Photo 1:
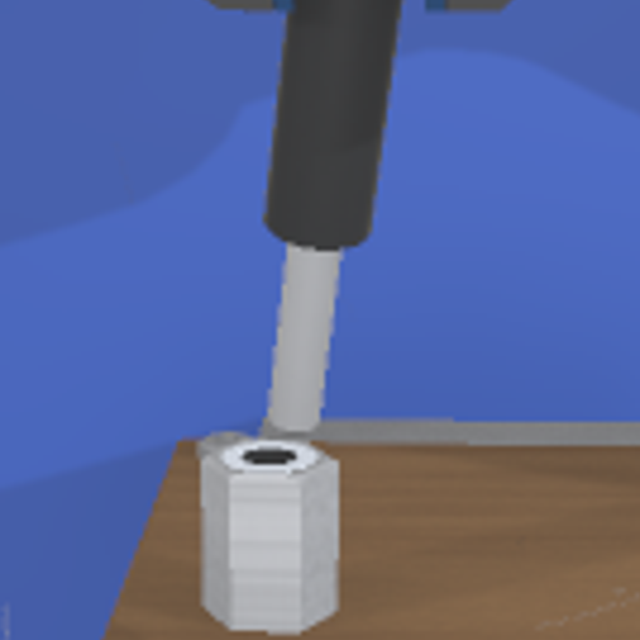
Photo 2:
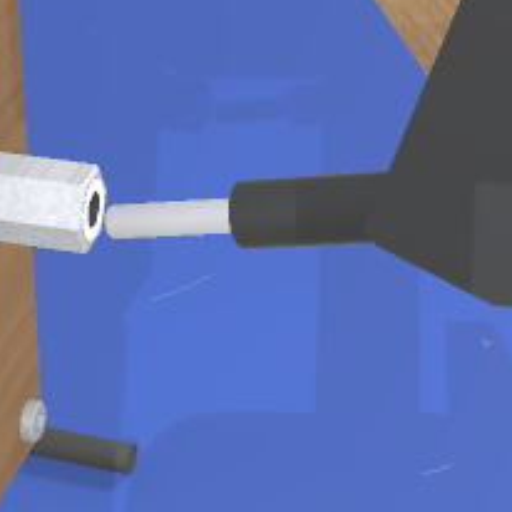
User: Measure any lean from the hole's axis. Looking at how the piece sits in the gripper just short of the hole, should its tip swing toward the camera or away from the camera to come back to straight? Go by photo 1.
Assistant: Its tip should swing 16° toward the camera.
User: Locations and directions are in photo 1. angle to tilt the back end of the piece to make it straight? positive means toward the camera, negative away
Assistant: -16°
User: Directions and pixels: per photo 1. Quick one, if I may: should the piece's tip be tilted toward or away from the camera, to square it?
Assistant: Toward
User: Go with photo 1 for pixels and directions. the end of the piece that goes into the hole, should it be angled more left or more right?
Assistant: right
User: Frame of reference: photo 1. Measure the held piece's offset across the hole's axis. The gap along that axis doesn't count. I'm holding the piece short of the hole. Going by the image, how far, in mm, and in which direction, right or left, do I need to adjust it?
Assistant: 1.8 mm, left
